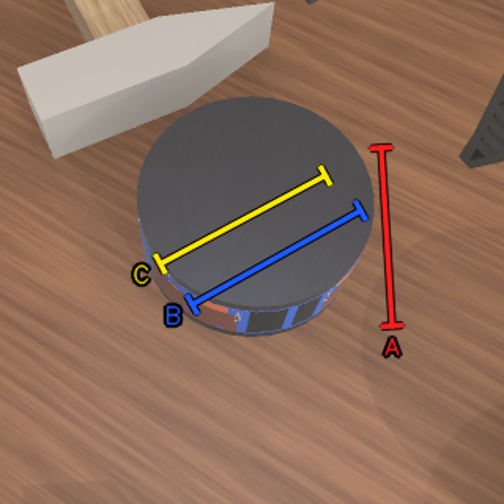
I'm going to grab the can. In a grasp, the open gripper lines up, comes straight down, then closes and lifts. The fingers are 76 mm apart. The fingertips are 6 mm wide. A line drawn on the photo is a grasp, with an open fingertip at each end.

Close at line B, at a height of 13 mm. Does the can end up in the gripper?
No.
